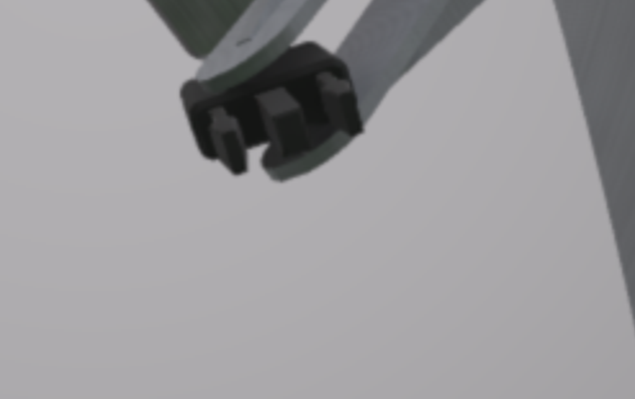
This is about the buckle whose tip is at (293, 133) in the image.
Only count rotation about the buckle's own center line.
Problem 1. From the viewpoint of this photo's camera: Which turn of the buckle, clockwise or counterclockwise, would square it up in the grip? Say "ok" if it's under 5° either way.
counterclockwise
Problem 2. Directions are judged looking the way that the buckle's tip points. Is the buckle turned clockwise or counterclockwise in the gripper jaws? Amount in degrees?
counterclockwise, 19°
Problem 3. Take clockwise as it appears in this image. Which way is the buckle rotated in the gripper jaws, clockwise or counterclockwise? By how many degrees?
clockwise, 19°
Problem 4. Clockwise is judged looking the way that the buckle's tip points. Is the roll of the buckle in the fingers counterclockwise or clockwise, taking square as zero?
counterclockwise
